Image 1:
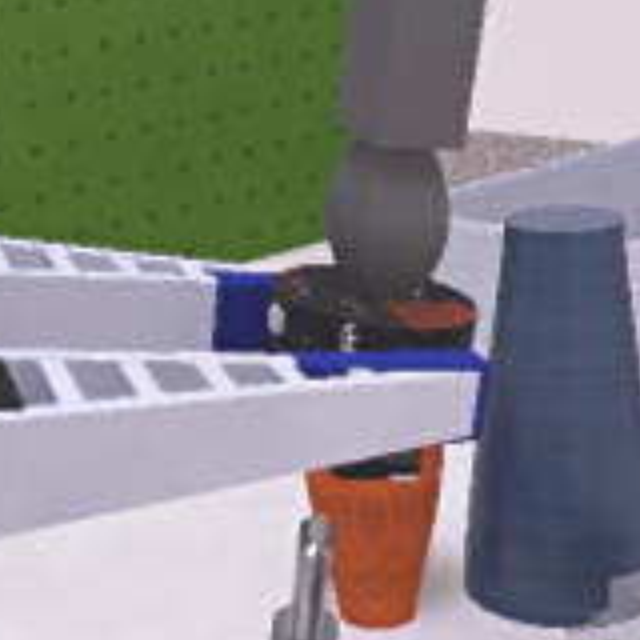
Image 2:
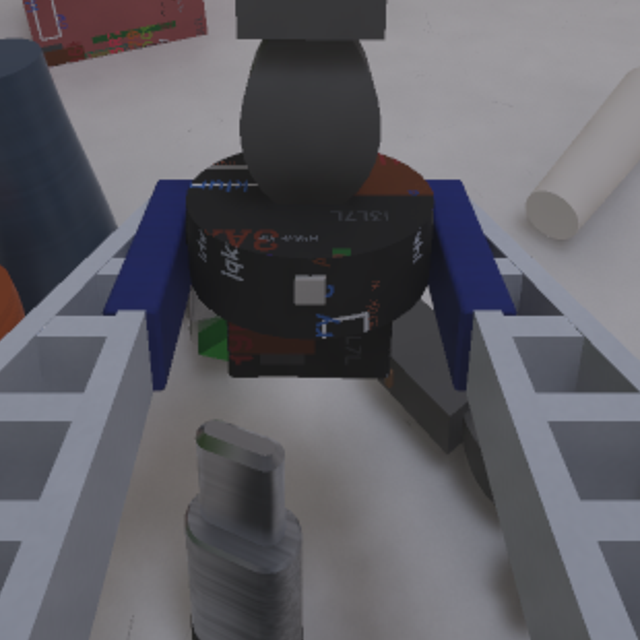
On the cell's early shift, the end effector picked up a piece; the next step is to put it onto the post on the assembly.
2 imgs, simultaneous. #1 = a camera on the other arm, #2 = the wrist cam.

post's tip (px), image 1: [317, 528]
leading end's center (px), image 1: [353, 451]
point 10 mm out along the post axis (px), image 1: [323, 475]
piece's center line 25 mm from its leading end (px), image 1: [373, 304]
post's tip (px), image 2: [239, 437]
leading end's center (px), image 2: [309, 344]
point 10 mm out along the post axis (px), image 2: [237, 389]
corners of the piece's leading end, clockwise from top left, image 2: [237, 313], [380, 313], [390, 380], [227, 379]
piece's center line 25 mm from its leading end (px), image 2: [309, 202]
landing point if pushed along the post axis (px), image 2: [309, 438]
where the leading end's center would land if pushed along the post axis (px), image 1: [339, 558]
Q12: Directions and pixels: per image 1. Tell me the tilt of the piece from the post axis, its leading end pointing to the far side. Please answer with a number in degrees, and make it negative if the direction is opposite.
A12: 0
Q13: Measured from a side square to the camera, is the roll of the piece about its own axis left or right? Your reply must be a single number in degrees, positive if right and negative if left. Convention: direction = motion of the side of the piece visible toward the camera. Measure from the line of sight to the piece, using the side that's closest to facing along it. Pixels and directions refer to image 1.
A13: 23
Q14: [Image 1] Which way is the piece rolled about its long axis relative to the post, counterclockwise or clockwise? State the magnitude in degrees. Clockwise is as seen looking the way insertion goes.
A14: 22 degrees counterclockwise
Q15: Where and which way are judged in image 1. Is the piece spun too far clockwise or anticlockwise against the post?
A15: anticlockwise
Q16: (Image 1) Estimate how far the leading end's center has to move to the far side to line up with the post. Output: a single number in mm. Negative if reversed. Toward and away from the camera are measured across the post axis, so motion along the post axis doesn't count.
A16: 10.6
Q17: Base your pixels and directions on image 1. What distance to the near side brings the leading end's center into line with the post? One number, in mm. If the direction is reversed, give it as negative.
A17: -10.6
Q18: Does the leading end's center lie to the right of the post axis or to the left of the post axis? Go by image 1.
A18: right
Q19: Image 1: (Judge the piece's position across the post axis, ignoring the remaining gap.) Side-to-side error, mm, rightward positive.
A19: 4.3 mm
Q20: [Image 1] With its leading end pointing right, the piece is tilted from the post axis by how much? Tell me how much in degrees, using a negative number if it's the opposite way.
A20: -1
